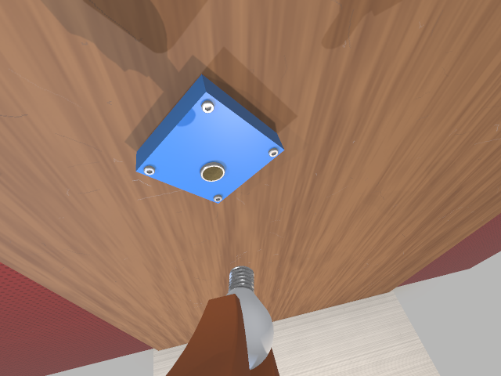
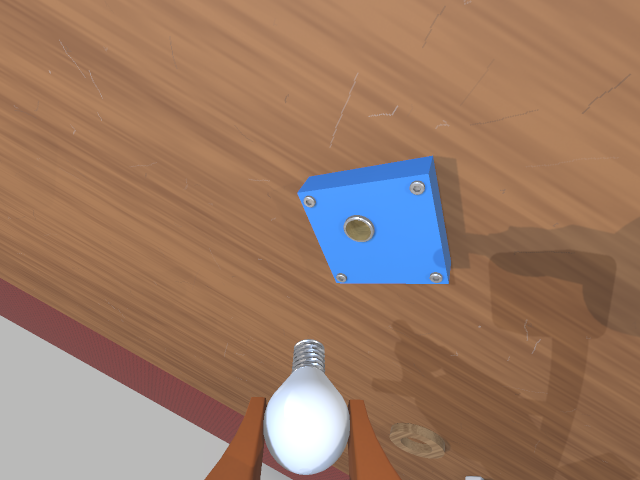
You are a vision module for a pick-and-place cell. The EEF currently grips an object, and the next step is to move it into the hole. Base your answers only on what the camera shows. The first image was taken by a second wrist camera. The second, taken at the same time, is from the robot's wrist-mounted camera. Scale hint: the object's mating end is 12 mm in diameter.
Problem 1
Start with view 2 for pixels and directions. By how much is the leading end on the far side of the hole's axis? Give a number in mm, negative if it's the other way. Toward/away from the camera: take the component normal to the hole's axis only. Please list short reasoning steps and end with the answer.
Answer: View 2: leading end at x=309, y=348, hole at x=358, y=230
View 1: leading end at x=241, y=273, hole at x=212, y=173
Let g be the gap along the axis, d the offset away from view 2's camera, and s the offset to the right in view 2
s ≈ 0.9 mm
In view 2 it looks 48.1 mm out along the axis: 0.66 g + 0.75 d = 48.1
In view 1 it looks 4.2 mm across the axis (right is positive): 0.99 d - 0.13 s = 4.2
Solving: g = 67.9 mm, d = 4.4 mm
Answer: 4.4

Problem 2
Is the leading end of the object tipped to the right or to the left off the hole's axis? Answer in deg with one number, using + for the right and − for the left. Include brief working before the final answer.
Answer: Leading end at x=309, y=348
30 mm back along its center line: x=306, y=430
If it were straight, that would be at x=274, y=428
The difference has a component of 29.7 px to the right
At about 3.24 px/mm, that's 29.7 / 3.24 = 9.2 mm
Its rear end leans asin(9.2 / 30) = 18° that way, so its leading end points to the left
Answer: -18

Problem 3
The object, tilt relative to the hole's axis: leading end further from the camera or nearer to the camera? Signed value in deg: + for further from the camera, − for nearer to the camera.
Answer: 11
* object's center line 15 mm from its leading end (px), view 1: x=240, y=301
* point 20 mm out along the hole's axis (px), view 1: x=217, y=198
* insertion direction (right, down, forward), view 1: [-0.23, -0.77, 0.59]
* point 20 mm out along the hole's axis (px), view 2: x=346, y=256
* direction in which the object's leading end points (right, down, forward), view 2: [0.01, -0.59, 0.80]
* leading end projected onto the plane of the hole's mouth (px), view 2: x=357, y=237
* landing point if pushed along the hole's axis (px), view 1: x=219, y=171
